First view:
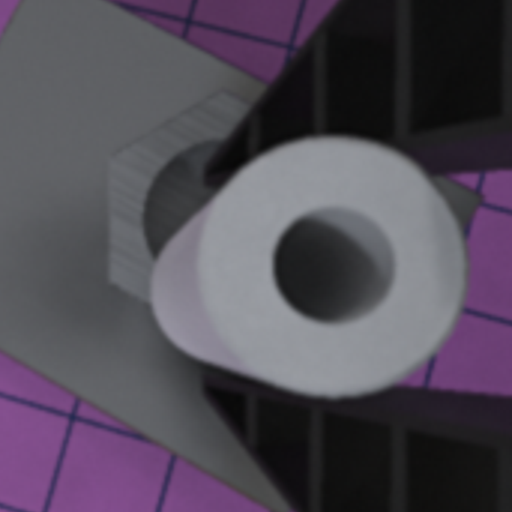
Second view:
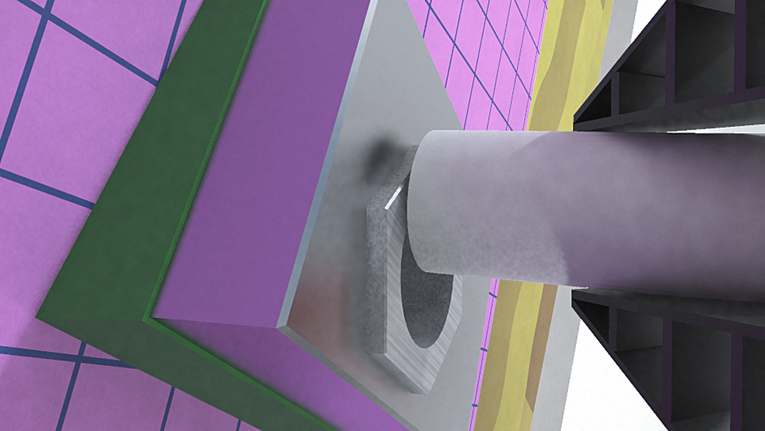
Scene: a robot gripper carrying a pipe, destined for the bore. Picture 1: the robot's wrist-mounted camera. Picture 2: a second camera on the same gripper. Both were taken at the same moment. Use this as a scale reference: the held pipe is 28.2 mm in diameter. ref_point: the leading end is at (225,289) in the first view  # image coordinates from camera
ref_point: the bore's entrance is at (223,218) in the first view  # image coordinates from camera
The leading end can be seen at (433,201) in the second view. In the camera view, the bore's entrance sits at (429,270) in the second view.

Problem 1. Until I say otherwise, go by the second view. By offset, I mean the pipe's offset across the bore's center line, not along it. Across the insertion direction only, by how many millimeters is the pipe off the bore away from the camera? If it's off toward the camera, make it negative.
-1 mm
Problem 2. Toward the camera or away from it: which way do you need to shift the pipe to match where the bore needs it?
Away
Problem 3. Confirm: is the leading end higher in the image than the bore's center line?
yes
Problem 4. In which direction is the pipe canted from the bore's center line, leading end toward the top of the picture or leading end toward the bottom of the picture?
up
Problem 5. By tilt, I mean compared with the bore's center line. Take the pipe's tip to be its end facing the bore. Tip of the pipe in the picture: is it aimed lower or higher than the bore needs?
higher
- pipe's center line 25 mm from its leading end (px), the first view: (250,284)
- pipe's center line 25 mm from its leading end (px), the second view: (561,208)
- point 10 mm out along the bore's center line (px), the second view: (478,272)
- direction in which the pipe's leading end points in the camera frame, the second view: [-0.91, -0.06, 0.41]
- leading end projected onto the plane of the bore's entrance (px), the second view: (429,201)
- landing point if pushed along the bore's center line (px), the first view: (224,289)
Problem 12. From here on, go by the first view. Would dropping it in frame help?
No
